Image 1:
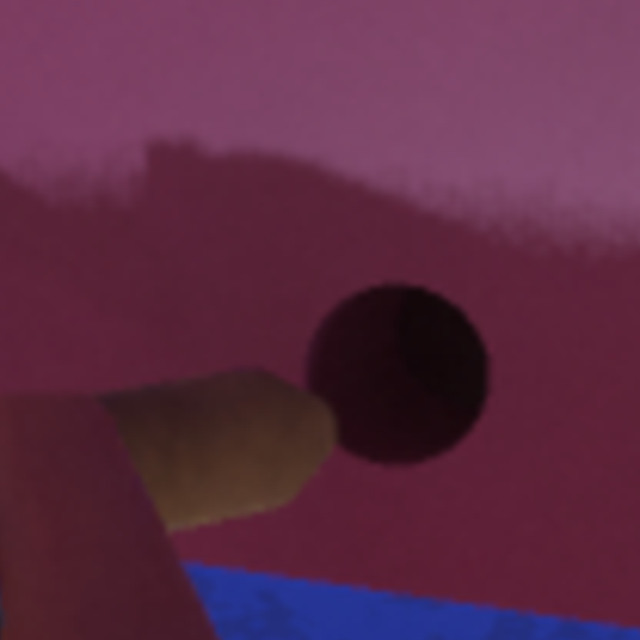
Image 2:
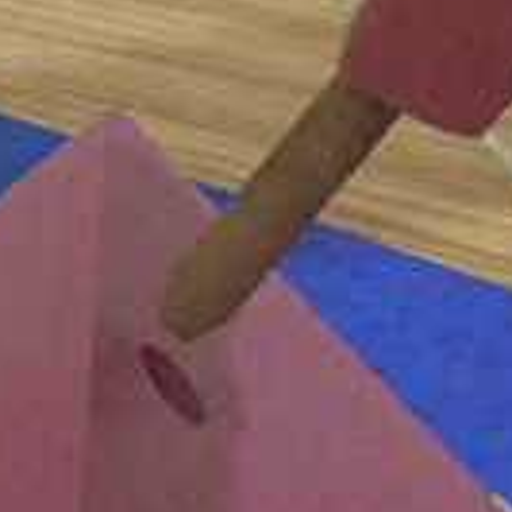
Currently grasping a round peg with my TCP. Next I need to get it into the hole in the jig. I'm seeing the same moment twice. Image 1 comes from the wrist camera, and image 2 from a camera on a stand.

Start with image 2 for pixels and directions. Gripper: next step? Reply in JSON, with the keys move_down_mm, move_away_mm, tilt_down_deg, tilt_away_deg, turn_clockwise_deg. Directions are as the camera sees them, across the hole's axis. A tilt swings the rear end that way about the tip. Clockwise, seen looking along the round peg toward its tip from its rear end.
{"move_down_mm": 3.5, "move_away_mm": -2.0, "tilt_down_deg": 13, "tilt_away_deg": -22, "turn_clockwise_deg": 0}
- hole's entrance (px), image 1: (395, 375)
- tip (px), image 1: (305, 429)
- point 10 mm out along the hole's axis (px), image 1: (355, 397)
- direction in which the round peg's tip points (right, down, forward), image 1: [0.71, -0.11, 0.69]
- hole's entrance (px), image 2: (174, 385)
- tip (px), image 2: (172, 329)
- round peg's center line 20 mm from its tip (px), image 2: (338, 130)
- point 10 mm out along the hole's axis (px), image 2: (275, 310)
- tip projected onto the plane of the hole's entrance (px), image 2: (152, 344)
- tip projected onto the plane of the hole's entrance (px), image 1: (313, 424)
